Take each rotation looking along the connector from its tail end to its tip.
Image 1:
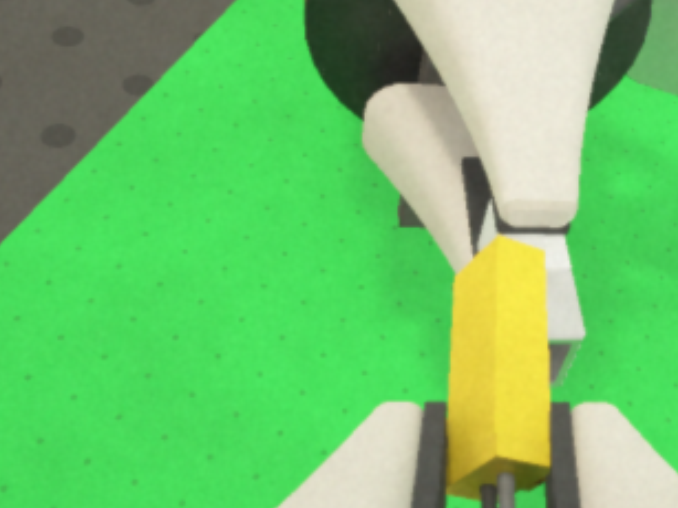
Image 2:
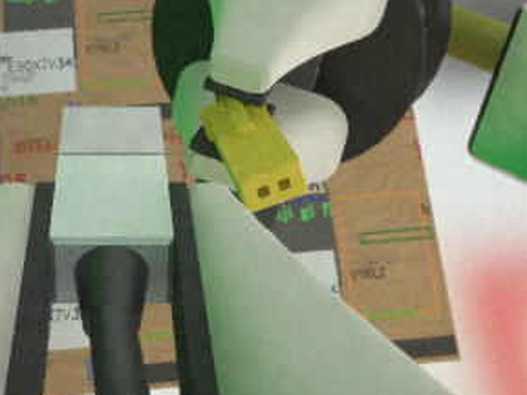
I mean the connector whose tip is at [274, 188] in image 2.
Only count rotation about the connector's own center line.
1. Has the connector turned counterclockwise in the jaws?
No
